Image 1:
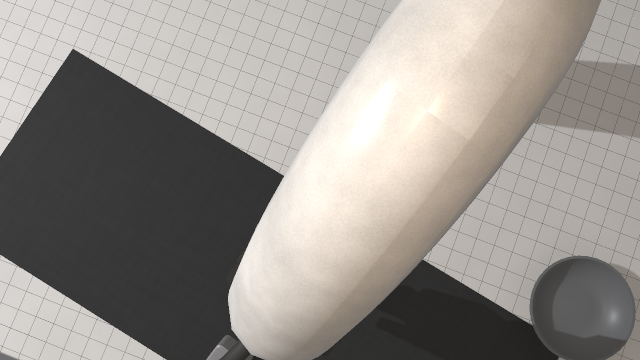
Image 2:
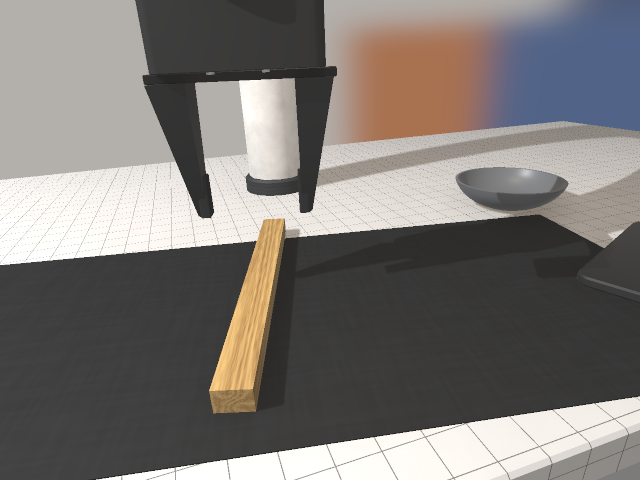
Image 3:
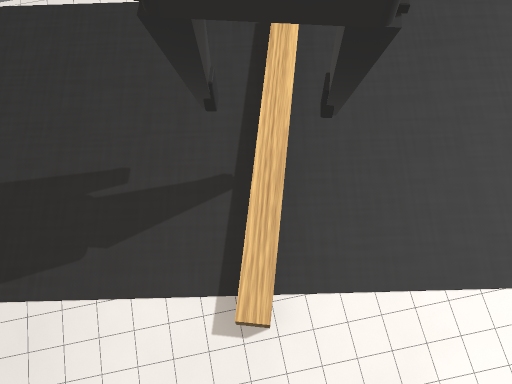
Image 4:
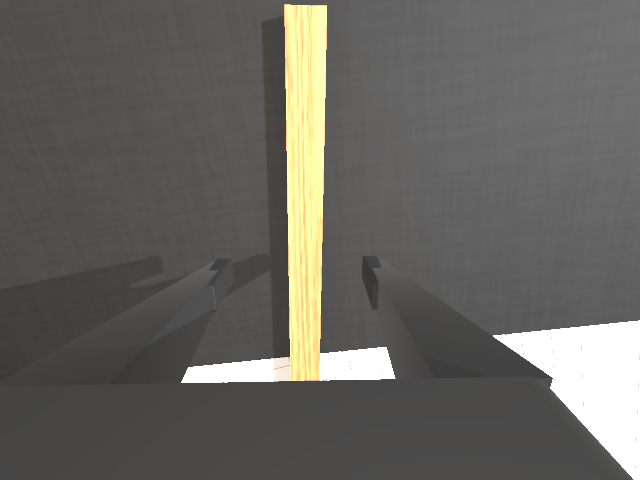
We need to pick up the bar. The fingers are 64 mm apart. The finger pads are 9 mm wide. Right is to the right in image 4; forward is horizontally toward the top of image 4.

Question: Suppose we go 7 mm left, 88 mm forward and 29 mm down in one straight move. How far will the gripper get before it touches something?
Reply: All the way
